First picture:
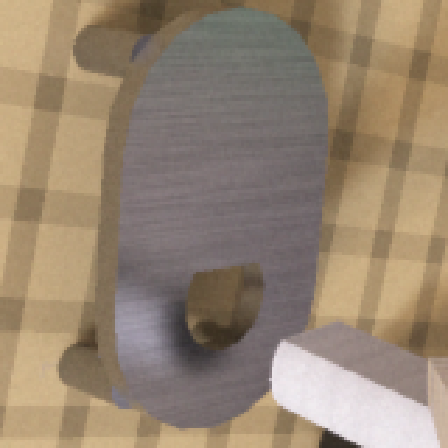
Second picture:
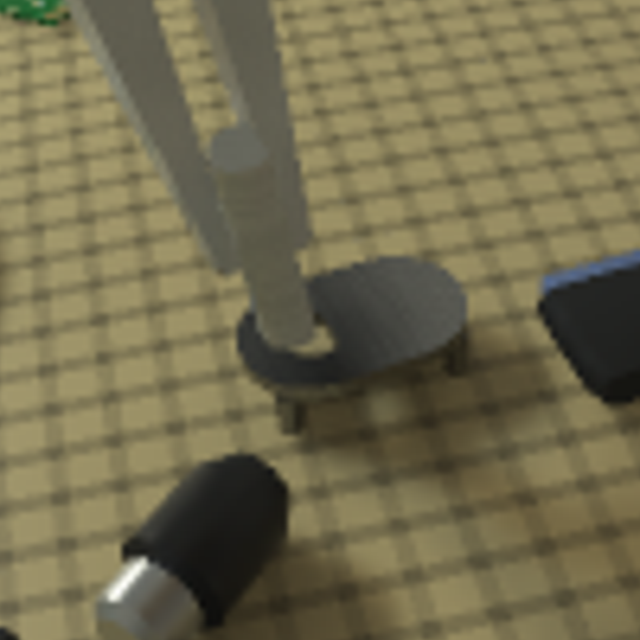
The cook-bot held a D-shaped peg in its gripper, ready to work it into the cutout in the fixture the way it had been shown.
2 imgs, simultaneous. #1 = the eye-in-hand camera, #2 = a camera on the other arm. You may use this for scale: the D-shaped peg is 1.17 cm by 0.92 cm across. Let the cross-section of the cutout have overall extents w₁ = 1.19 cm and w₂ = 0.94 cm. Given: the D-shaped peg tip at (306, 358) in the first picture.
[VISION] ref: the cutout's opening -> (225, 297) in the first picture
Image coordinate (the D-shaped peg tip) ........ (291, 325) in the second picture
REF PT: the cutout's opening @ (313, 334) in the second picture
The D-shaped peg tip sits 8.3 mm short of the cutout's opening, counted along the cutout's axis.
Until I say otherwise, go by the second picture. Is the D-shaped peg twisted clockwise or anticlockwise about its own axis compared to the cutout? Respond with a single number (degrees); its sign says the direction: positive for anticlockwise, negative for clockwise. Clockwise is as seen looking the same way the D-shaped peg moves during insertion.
4
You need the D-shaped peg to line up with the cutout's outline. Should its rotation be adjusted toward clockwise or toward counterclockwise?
It should be adjusted toward clockwise.
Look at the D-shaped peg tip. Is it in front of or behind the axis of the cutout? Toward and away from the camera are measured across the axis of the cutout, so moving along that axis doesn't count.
in front
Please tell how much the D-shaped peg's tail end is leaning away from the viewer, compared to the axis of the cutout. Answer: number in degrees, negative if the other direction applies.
-6
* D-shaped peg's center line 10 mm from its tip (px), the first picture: (379, 392)
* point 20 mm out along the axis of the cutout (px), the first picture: (364, 342)
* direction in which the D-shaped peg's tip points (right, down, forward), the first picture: [-0.71, -0.32, 0.62]
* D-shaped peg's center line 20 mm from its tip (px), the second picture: (270, 251)
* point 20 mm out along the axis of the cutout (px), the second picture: (304, 254)
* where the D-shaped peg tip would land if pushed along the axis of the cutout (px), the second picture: (295, 358)
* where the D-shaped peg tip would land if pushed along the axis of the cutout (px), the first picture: (252, 339)
